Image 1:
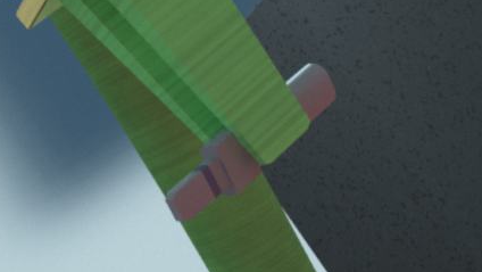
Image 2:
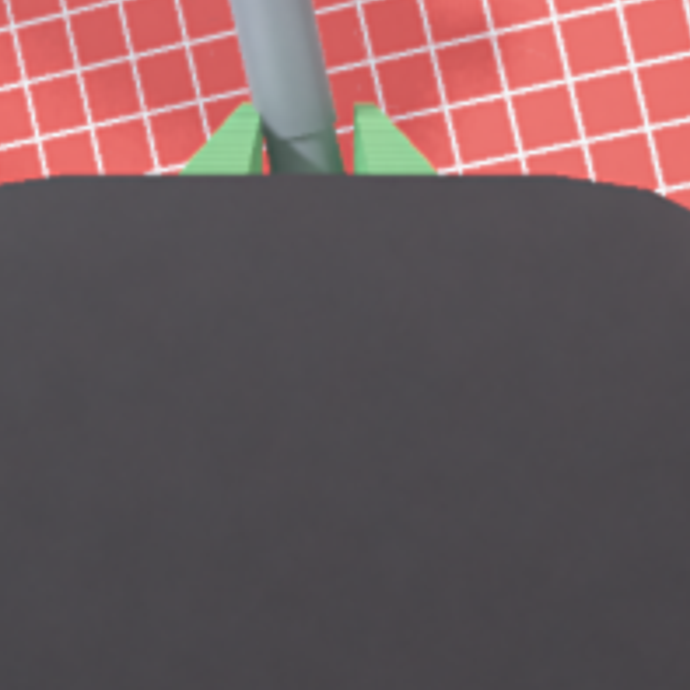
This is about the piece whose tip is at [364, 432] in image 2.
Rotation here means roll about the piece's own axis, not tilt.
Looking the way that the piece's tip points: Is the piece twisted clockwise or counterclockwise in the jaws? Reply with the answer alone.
counterclockwise

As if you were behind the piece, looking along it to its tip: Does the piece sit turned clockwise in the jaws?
no

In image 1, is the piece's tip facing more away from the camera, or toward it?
toward

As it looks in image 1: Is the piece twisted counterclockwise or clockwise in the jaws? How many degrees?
17.8° clockwise
